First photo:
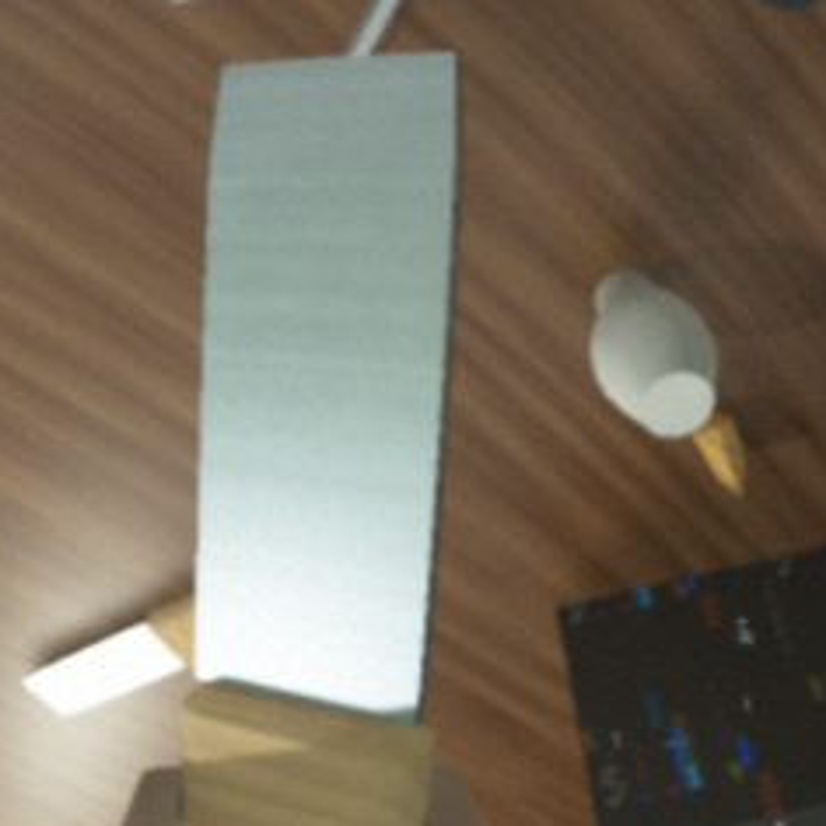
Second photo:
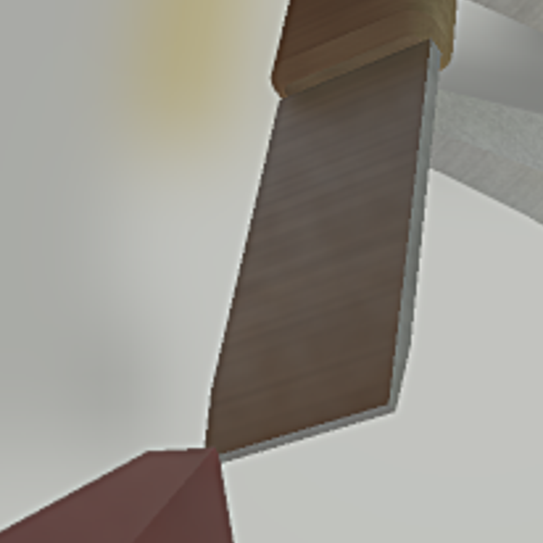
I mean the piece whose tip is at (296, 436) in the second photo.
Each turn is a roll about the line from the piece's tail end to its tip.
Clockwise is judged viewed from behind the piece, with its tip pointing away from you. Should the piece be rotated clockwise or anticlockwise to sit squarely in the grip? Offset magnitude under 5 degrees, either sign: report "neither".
clockwise
